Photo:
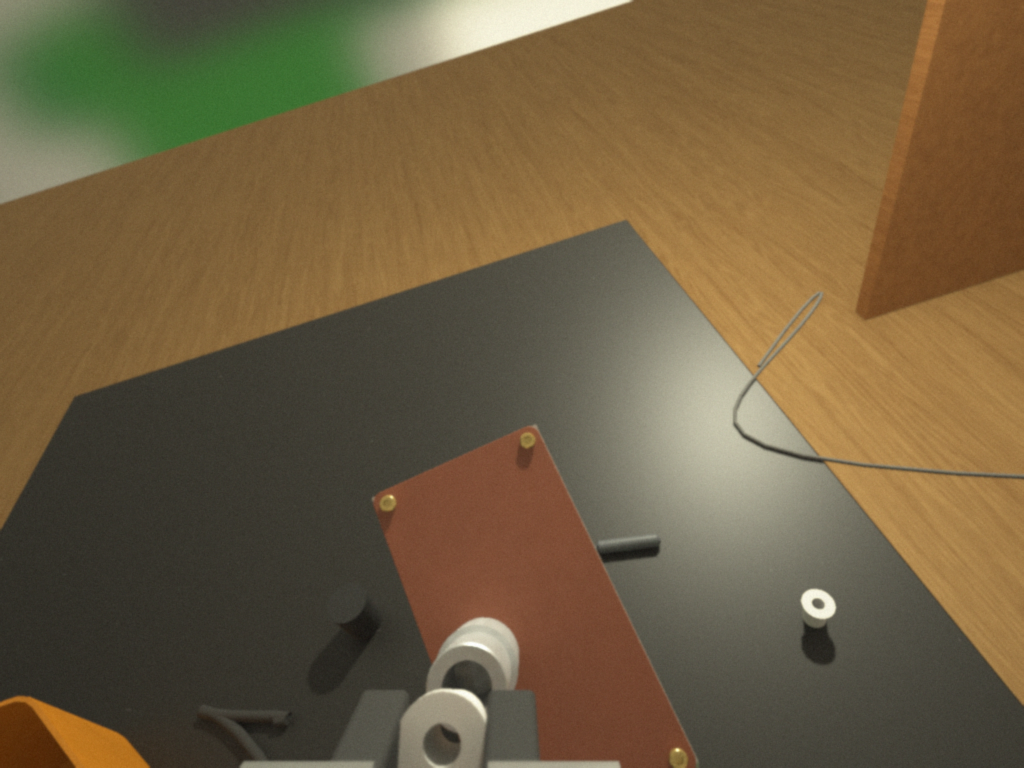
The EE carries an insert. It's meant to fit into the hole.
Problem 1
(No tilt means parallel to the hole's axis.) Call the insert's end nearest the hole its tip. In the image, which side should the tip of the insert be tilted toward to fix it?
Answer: Left
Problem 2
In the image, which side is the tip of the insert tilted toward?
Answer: Right
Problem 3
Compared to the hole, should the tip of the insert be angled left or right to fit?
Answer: Left.
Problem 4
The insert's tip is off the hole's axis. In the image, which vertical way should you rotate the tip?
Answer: Up
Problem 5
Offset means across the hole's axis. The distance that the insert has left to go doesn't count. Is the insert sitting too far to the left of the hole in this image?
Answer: No
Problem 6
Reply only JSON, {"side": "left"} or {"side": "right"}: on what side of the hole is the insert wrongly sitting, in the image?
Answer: {"side": "right"}
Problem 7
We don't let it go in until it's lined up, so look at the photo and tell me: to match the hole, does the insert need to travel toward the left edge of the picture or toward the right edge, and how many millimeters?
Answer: Toward the left edge, 1.5 mm
